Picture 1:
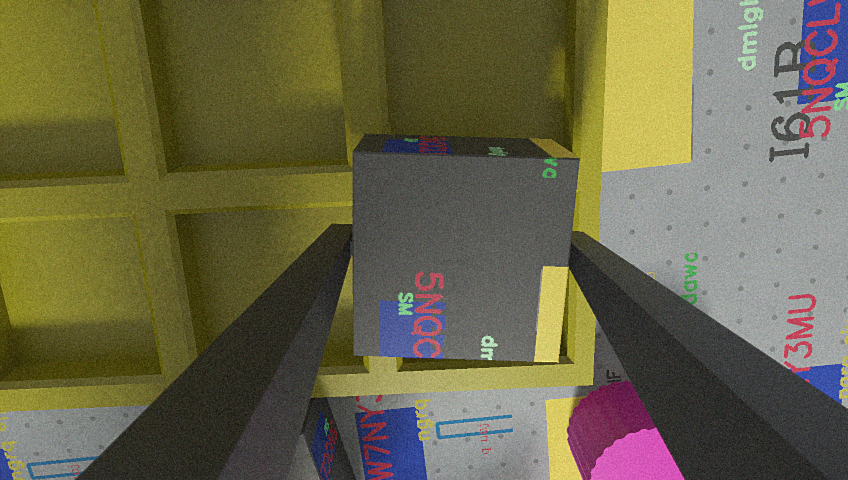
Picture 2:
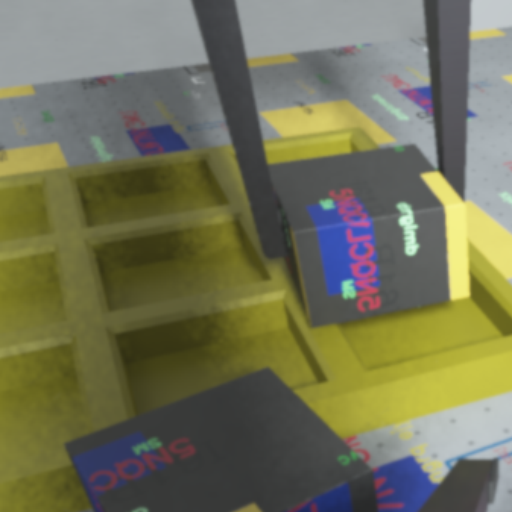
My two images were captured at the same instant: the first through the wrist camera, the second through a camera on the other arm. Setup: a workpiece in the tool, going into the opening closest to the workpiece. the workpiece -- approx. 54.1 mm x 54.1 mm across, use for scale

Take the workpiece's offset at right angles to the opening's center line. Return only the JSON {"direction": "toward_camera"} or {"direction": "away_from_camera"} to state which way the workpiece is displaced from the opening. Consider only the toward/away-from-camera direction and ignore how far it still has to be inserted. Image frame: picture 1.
{"direction": "toward_camera"}
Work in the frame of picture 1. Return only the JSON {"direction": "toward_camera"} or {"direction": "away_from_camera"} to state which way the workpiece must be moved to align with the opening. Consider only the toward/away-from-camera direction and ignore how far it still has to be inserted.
{"direction": "away_from_camera"}
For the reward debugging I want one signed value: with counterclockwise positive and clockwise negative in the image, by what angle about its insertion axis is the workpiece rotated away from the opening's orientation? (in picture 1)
-4°
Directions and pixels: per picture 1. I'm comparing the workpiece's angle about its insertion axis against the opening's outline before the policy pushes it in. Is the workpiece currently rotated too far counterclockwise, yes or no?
No.
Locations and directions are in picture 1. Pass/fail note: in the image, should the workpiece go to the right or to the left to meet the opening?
To the right
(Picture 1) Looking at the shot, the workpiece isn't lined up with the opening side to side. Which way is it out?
Left
